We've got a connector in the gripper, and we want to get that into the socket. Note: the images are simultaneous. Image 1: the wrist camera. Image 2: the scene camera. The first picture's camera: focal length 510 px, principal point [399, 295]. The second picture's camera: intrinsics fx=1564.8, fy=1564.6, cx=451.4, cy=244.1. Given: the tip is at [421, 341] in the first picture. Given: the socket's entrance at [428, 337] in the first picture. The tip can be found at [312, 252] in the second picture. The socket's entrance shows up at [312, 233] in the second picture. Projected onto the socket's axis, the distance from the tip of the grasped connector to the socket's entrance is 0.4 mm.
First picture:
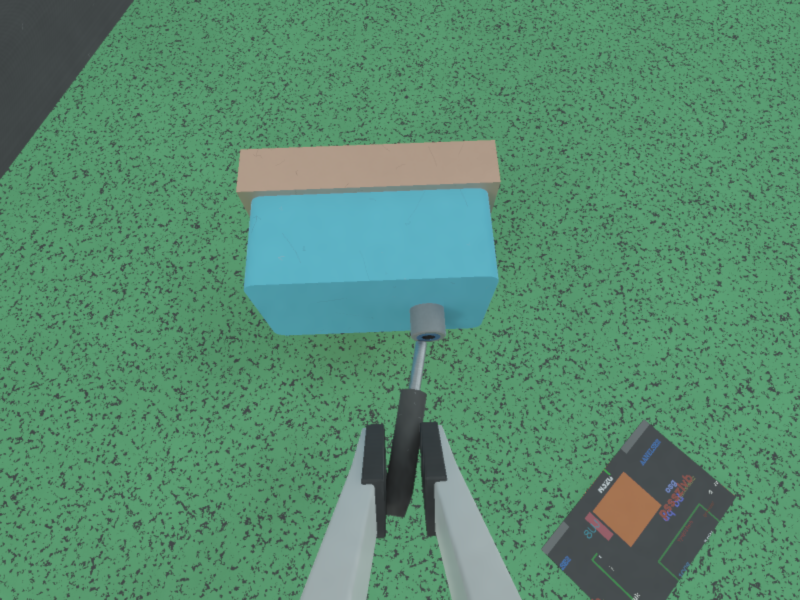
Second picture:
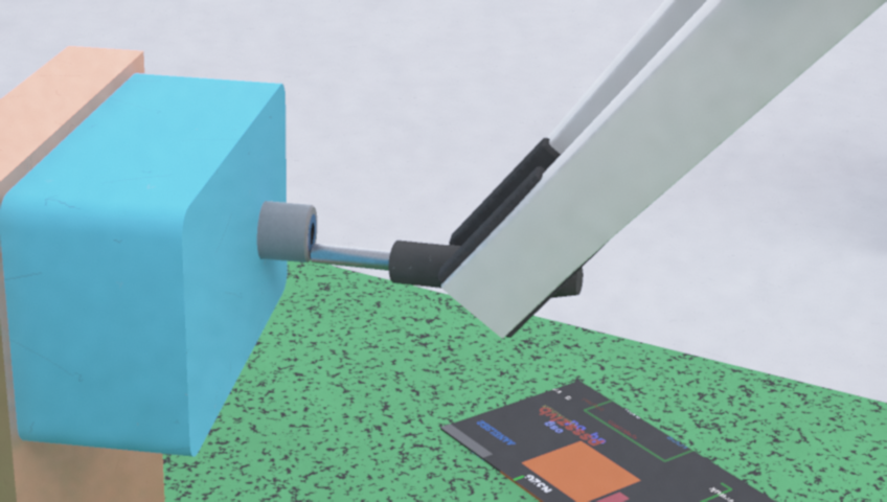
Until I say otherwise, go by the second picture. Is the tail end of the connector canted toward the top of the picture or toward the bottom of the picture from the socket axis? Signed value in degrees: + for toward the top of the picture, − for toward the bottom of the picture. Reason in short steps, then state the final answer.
Tip at [312, 252]
50 mm back along its center line: [552, 277]
If it were straight, that would be at [560, 272]
The difference has a component of 5.3 px toward the bottom of the picture
At about 5.14 px/mm, that's 5.3 / 5.14 = 1.0 mm
Its tail end leans asin(1.0 / 50) = 1° that way, so its tip points toward the top of the picture
Final answer: -1
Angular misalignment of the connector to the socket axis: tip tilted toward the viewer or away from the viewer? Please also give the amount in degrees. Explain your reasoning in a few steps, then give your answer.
If it were straight, the connector would be seen about 79° from end-on
It's seen about 67° from end-on
Its tail end leans 79 - 67 = 12° toward the viewer, so its tip points away from the viewer
Final answer: Away, 12°
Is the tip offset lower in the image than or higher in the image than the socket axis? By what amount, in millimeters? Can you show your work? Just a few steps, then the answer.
Tip at [312, 252], socket at [312, 233]
Gap along the axis ≈ 0.4 mm
Pushed straight in, it lands at [309, 252]
Its miss has a component of 19.0 px toward the bottom of the picture
Scale that way ≈ 4.97 px/mm
Offset = 19.0 / 4.97 = 3.8 mm
Final answer: Lower, 3.8 mm
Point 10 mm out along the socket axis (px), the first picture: [430, 366]
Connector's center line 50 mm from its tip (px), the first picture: [397, 496]
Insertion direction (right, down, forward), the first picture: [-0.04, -0.92, 0.39]
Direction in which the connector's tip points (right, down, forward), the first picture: [0.16, -0.88, 0.44]
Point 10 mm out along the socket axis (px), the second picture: [361, 237]
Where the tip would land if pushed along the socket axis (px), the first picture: [421, 340]
